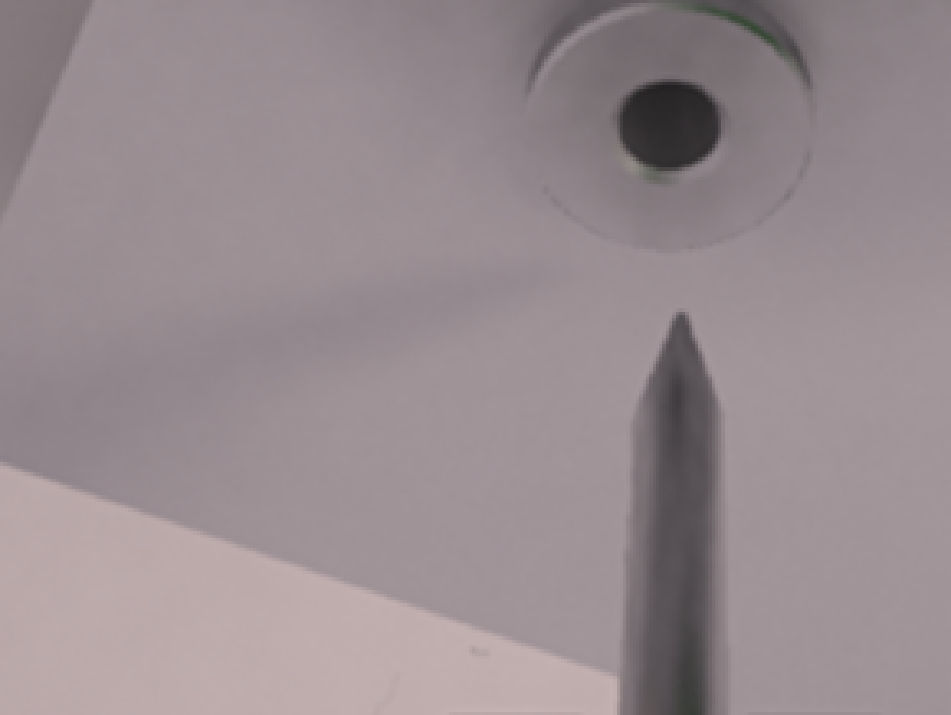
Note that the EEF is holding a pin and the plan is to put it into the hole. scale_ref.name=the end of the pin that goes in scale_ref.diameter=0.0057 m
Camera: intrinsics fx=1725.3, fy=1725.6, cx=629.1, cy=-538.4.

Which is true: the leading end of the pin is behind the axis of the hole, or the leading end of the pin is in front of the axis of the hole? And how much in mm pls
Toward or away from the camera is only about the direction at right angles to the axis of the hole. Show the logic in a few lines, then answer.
Leading end at (681, 316), hole at (670, 132)
Gap along the axis ≈ 3.7 mm
Pushed straight in, it lands at (679, 275)
Its miss has a component of 142.8 px away from the viewer
Scale that way ≈ 12.79 px/mm
Offset = 142.8 / 12.79 = 11.2 mm
=> 11.2 mm behind

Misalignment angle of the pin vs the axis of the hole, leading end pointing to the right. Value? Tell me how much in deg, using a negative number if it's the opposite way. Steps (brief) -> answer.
Leading end at (681, 316)
20 mm back along its center line: (675, 599)
If it were straight, that would be at (692, 597)
The difference has a component of 16.6 px to the left
At about 18.65 px/mm, that's 16.6 / 18.65 = 0.9 mm
Its tail end leans asin(0.9 / 20) = 3° that way, so its leading end points to the right
=> 3

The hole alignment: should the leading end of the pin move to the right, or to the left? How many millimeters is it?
0.3 mm left

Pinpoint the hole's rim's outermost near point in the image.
(668, 87)

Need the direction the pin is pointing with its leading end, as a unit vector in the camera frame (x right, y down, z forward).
[0.04, -0.28, 0.96]

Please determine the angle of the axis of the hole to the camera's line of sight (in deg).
37
